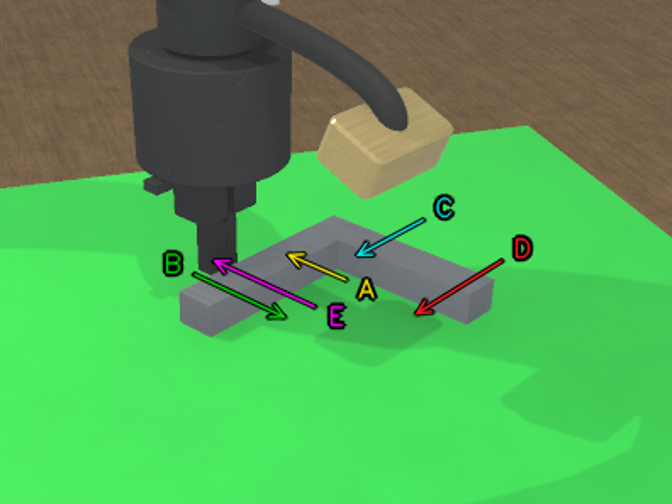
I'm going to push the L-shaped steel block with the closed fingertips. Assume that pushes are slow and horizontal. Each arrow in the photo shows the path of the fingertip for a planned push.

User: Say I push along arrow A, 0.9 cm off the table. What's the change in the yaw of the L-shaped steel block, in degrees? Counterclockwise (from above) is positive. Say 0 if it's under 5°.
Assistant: 0
